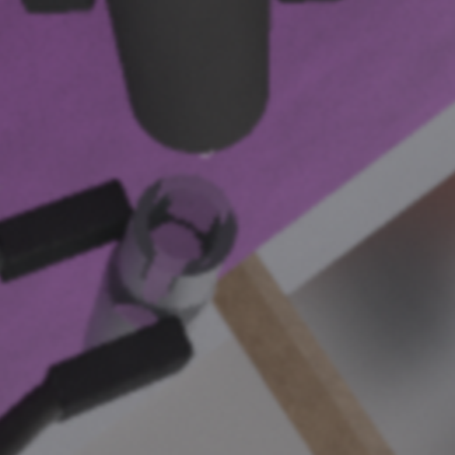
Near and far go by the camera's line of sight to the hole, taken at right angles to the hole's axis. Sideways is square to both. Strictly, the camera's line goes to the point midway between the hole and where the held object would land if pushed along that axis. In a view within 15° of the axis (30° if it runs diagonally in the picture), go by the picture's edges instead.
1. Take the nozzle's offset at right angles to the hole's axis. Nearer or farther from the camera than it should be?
farther

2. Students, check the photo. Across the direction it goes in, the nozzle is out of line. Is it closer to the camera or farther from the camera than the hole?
Farther

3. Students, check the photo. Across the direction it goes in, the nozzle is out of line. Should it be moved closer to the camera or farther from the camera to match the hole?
Closer

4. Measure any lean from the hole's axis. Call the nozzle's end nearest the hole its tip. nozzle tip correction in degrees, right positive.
-11
